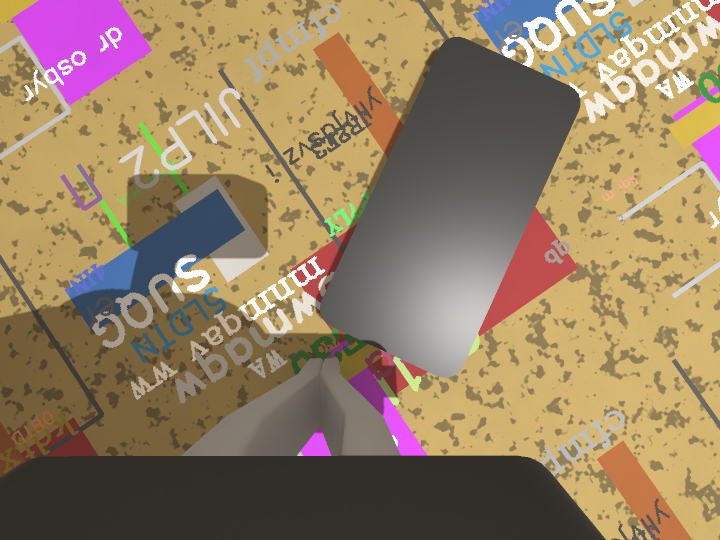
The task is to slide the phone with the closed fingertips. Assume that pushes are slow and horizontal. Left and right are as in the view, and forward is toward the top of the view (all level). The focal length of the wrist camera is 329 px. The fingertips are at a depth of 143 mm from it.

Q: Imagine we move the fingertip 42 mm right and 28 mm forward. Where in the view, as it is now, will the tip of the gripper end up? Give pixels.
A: (420, 319)

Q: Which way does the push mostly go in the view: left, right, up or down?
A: right

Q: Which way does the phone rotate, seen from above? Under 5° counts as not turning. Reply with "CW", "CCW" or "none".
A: CCW
